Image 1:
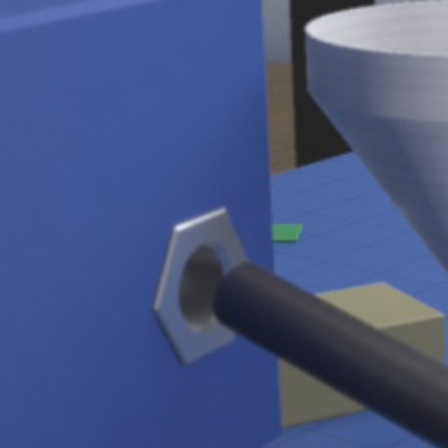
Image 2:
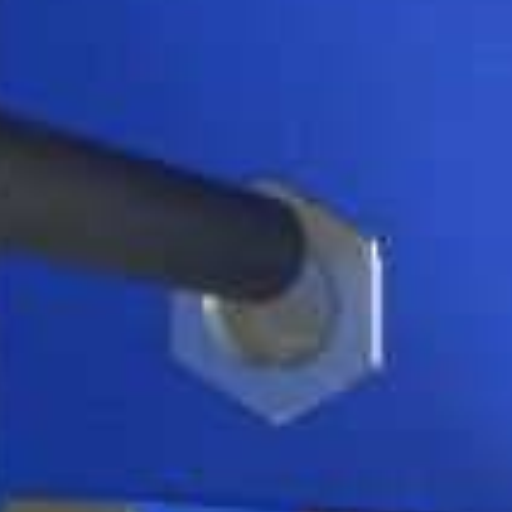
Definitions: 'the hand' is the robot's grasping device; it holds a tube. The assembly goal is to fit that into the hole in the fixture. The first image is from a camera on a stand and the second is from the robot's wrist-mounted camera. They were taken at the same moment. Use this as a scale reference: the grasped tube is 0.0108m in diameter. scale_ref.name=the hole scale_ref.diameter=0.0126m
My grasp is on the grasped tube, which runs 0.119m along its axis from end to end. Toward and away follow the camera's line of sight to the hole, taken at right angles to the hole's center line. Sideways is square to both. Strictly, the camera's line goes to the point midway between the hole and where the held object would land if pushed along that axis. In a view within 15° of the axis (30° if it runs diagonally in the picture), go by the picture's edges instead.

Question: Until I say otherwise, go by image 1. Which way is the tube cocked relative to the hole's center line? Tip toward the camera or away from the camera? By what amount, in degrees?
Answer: away, 8 degrees

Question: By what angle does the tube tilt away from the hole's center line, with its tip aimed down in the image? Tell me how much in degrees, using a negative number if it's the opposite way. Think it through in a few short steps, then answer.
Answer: Tip at x=239, y=294
30 mm back along its center line: x=382, y=373
If it were straight, that would be at x=413, y=323
The difference has a component of 54.5 px down in the image
At about 7.0 px/mm, that's 54.5 / 7.0 = 7.8 mm
Its tail end leans asin(7.8 / 30) = 15° that way, so its tip points up in the image
Final answer: -15

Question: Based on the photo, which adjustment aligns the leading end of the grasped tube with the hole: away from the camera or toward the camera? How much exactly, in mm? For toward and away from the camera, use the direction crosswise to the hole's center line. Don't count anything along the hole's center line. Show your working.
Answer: Image 1: tip at x=239, y=294, hole at x=206, y=287
Image 2: tip at x=256, y=249, hole at x=270, y=301
Let g be the gap along the axis, d the offset away from image 1's camera, and s the offset downward in image 1
s ≈ 0.4 mm
In image 1 it looks 5.1 mm out along the axis: 0.82 g + 0.57 d = 5.1
In image 2 it looks -5.1 mm across the axis (down is positive): 0.7 d - 0.71 s = -5.1
Solving: g = 11.0 mm, d = -6.9 mm
Final answer: away, 6.9 mm

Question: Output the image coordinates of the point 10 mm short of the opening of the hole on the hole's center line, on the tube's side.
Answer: x=259, y=295

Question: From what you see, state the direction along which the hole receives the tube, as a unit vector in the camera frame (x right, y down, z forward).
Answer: [-0.87, -0.17, 0.46]

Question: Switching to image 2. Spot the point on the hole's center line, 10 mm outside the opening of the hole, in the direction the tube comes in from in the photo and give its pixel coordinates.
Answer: x=240, y=314

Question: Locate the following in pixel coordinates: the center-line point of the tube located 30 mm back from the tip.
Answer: x=85, y=204

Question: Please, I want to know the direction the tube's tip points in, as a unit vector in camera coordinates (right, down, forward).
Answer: [0.55, 0.22, 0.81]

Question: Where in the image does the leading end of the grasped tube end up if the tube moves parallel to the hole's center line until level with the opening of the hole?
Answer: x=288, y=238

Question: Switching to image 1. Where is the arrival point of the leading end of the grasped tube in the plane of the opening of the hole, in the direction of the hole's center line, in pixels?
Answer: x=180, y=285

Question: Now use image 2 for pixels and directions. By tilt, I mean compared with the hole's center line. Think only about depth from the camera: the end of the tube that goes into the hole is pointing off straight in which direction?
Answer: Toward the camera

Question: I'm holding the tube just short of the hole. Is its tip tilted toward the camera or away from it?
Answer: Toward the camera.

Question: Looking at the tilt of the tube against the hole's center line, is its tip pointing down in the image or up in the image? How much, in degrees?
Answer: down, 16 degrees

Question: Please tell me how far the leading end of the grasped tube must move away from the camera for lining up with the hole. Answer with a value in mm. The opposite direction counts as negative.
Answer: 4.4

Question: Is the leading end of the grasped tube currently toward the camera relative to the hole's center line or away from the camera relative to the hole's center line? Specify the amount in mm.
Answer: toward, 4.4 mm
